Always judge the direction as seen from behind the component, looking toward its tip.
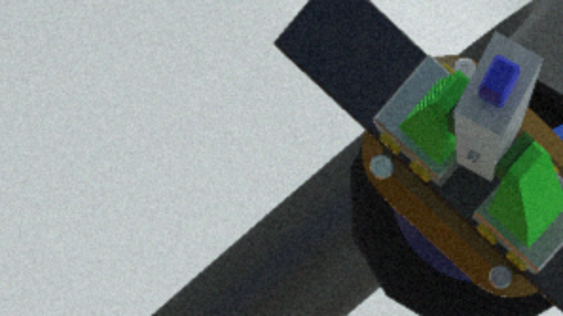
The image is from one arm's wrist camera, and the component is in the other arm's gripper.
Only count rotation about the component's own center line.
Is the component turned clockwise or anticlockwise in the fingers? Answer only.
Clockwise
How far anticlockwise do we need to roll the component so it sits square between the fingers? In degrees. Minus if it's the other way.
14
